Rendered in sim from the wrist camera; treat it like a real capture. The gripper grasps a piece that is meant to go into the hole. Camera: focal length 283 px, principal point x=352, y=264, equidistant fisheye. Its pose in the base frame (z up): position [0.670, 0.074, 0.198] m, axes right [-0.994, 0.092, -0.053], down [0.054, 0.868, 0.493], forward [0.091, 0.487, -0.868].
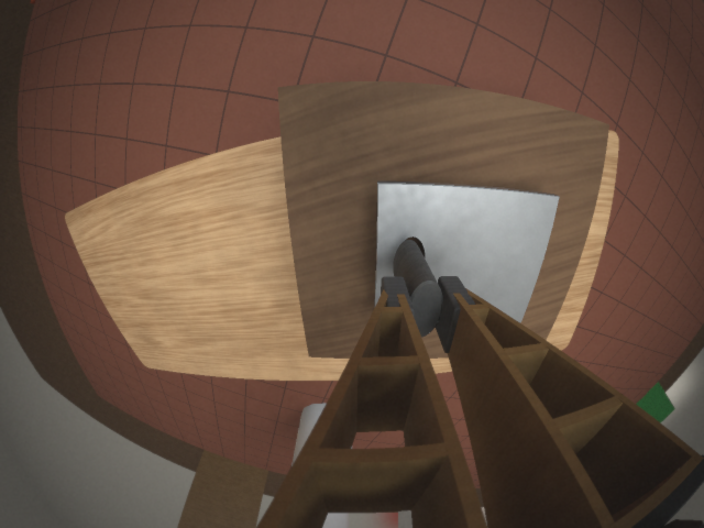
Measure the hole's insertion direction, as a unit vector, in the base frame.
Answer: [0.00, 0.00, -1.00]

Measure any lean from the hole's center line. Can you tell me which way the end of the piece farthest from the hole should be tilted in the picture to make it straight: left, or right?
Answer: Left

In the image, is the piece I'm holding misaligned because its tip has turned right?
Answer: No

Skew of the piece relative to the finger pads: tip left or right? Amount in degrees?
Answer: 0°

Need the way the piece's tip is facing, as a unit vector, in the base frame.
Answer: [0.06, 0.05, -1.00]

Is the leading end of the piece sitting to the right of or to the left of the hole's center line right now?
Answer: Left

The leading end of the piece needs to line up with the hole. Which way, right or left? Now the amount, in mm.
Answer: 2.0 mm right

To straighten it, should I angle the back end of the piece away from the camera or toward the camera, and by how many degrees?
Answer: Away from the camera, 2 degrees

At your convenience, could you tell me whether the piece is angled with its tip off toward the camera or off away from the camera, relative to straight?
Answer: Away

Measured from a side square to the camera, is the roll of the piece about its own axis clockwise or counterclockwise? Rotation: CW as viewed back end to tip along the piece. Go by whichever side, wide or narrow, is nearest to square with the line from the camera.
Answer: Clockwise
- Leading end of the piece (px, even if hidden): x=406, y=263
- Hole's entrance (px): x=410, y=261
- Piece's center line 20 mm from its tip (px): x=416, y=287
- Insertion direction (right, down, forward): [0.05, -0.49, 0.87]
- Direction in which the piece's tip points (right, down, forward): [0.00, -0.44, 0.90]
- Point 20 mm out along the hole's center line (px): x=417, y=286
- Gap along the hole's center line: 3.3 mm
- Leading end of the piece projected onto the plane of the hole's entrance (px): x=405, y=260
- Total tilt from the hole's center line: 4°
